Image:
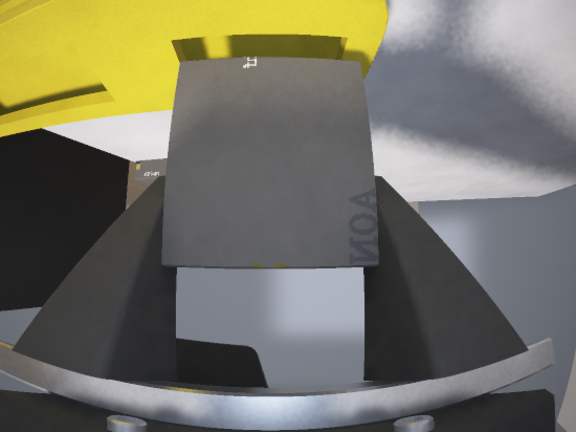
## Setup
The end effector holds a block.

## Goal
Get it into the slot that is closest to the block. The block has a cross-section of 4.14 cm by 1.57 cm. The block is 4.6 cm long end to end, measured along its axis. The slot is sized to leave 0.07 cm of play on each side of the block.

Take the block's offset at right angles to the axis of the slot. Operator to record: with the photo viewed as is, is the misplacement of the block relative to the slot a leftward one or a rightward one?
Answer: Rightward

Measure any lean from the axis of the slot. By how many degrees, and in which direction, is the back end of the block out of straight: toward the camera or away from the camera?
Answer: 5°, away from the camera
